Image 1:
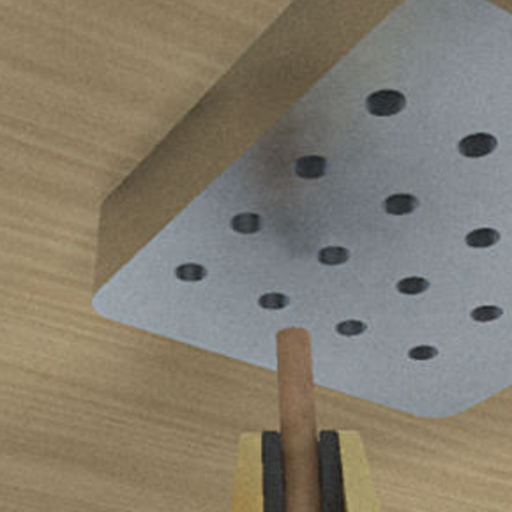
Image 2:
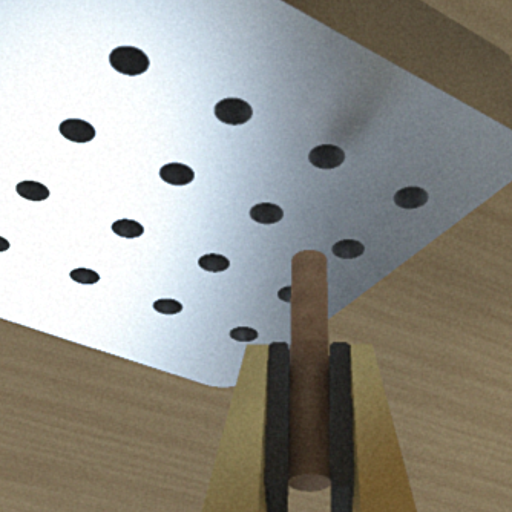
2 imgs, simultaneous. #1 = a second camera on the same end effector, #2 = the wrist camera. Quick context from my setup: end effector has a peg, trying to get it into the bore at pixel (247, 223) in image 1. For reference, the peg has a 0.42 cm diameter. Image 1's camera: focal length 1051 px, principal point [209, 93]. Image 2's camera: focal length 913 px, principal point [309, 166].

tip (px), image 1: [293, 335]
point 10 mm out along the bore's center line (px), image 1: [249, 296]
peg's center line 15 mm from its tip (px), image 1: [299, 456]
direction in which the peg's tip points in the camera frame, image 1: [0.00, -0.74, 0.67]
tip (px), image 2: [309, 260]
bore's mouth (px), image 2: [348, 249]
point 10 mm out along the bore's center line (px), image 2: [350, 313]
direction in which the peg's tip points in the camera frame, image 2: [0.00, -0.74, 0.67]
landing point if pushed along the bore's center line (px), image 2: [309, 199]
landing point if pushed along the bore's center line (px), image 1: [289, 269]
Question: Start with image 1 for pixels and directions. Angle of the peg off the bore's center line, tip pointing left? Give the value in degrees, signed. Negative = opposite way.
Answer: 0
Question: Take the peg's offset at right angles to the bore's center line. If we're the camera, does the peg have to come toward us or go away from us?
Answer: toward us
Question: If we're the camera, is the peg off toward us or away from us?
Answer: away from us
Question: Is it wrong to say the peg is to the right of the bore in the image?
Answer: No
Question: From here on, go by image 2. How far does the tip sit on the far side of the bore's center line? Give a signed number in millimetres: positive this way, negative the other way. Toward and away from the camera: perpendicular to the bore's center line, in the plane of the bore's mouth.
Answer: -10.4
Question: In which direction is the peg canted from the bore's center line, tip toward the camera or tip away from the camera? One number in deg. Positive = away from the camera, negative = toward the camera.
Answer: 0
